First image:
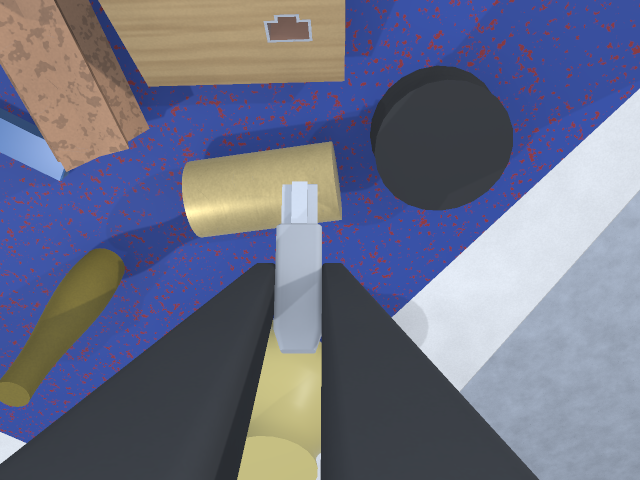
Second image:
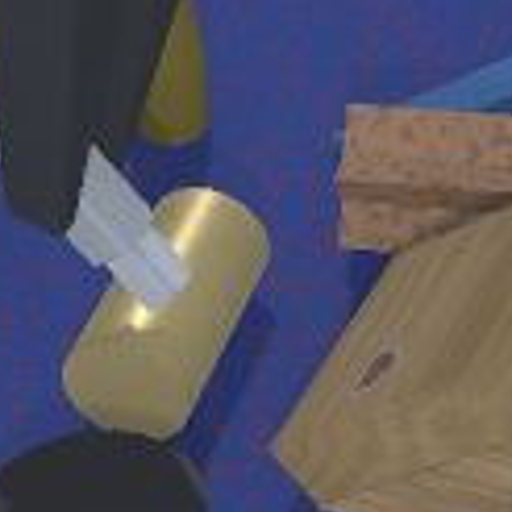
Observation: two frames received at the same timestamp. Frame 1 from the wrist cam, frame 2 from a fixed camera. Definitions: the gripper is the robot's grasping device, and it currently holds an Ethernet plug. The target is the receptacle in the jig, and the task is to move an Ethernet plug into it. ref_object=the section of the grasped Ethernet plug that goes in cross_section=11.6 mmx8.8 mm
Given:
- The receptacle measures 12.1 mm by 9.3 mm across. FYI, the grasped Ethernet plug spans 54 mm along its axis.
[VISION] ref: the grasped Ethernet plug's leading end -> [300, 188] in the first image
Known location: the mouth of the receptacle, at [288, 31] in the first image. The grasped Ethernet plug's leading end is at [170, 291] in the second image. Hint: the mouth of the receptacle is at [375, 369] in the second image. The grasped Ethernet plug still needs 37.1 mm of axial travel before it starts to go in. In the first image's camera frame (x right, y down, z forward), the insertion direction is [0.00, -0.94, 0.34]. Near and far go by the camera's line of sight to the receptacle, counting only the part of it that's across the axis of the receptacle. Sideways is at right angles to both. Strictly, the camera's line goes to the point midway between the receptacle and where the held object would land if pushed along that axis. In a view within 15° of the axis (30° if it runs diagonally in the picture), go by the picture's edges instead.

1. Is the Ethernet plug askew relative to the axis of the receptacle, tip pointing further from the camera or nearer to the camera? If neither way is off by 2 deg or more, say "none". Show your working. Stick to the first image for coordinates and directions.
If it were straight, the Ethernet plug would be seen about 64° from end-on
It's seen about 64° from end-on
Its rear end leans 64 - 64 = 0°
Answer: none
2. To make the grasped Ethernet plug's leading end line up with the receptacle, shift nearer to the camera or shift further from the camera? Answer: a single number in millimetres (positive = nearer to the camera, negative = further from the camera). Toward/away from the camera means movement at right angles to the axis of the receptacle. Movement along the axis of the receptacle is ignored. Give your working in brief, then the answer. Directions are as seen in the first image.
The first image: tip at [300, 188], receptacle at [288, 31]
The second image: tip at [170, 291], receptacle at [375, 369]
Let g be the gap along the axis, d the offset away from the first image's camera, and s the offset to the right in the first image
s ≈ 4.7 mm
In the first image it looks 48.5 mm out along the axis: 0.74 g + 0.67 d - 0.01 s = 48.5
In the second image it looks -22.7 mm across the axis (right is positive): -0.6 d - 0.8 s = -22.7
Solving: g = 37.0 mm, d = 31.6 mm
Answer: 31.6
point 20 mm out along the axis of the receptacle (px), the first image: [287, 86]
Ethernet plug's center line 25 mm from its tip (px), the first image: [299, 259]
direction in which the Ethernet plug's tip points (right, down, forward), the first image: [0.00, -0.94, 0.34]
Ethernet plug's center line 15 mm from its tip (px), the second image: [125, 241]
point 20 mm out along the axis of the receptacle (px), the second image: [317, 303]
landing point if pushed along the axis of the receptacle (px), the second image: [277, 410]
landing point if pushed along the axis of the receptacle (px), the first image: [301, 95]
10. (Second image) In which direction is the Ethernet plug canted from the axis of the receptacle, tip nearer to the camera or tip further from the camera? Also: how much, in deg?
0 deg
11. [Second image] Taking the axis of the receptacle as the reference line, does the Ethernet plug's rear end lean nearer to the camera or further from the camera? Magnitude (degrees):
0 deg
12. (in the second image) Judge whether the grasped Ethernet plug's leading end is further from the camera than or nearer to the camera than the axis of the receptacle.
further
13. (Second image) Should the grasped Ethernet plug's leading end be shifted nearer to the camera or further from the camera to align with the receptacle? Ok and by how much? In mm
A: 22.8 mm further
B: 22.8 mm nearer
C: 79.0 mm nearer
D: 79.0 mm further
B
